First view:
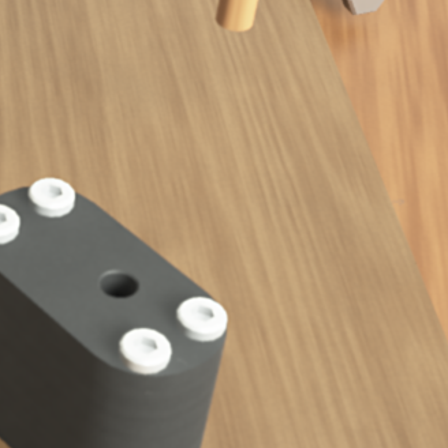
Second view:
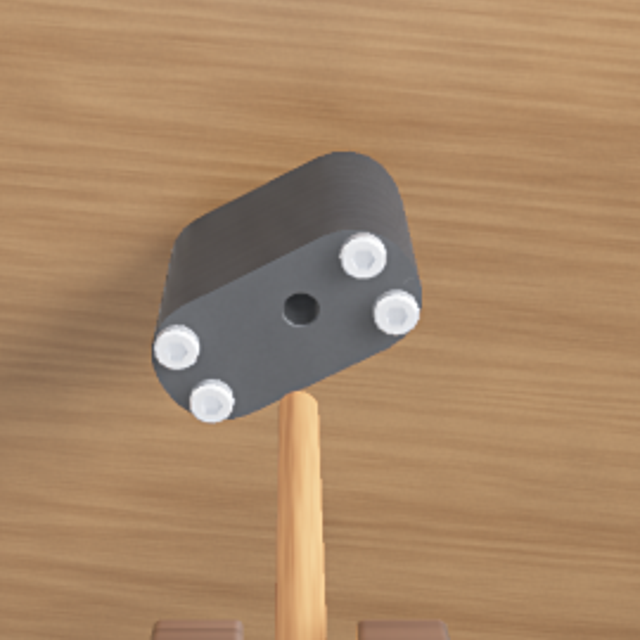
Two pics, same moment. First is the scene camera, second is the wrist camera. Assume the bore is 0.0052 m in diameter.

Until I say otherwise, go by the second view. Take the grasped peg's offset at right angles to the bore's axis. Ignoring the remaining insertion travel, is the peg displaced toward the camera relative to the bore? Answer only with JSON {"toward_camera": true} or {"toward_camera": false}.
{"toward_camera": true}
